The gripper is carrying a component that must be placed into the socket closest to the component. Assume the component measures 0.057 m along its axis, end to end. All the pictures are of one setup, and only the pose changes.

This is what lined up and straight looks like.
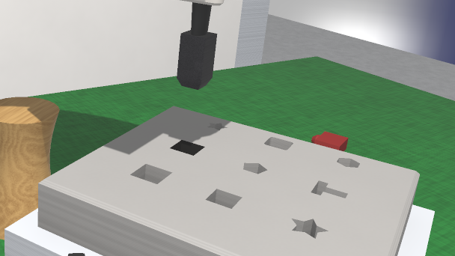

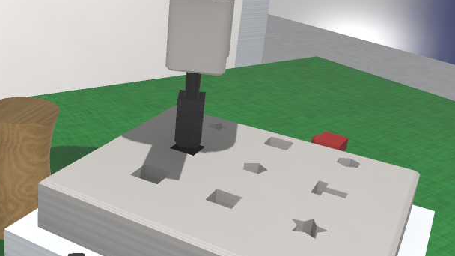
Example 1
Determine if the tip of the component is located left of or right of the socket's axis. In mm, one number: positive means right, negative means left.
0
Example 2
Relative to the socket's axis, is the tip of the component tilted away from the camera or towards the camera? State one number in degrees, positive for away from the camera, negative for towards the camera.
2
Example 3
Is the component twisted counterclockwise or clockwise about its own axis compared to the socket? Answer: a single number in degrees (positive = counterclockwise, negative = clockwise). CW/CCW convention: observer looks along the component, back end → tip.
23
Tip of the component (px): (187, 143)
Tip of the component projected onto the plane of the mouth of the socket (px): (187, 147)

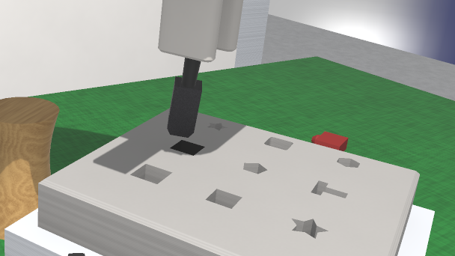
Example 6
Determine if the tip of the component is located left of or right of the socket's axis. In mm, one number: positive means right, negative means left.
-4
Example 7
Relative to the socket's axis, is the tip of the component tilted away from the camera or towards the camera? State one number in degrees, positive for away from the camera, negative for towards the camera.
3
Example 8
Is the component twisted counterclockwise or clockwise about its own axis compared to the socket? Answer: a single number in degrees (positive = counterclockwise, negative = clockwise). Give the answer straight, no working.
27
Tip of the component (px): (179, 132)
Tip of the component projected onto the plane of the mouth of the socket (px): (177, 151)

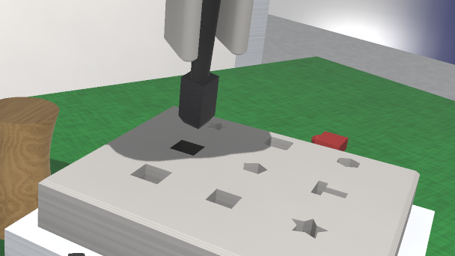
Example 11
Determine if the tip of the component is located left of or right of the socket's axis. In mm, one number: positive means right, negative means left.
2
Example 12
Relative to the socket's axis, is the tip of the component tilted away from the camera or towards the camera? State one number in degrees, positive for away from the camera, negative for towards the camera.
13
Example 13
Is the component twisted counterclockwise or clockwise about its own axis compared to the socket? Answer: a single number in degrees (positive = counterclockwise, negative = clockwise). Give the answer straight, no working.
-9
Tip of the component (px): (196, 122)
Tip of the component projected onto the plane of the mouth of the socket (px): (193, 148)

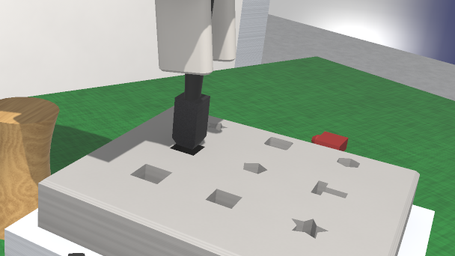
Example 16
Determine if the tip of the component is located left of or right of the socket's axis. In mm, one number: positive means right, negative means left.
0
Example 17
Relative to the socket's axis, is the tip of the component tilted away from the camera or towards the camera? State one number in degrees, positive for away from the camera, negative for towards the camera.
3
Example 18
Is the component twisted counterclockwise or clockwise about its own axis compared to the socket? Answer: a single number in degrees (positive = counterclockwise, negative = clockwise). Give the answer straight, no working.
-2
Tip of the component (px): (188, 143)
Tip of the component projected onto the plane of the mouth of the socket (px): (188, 144)
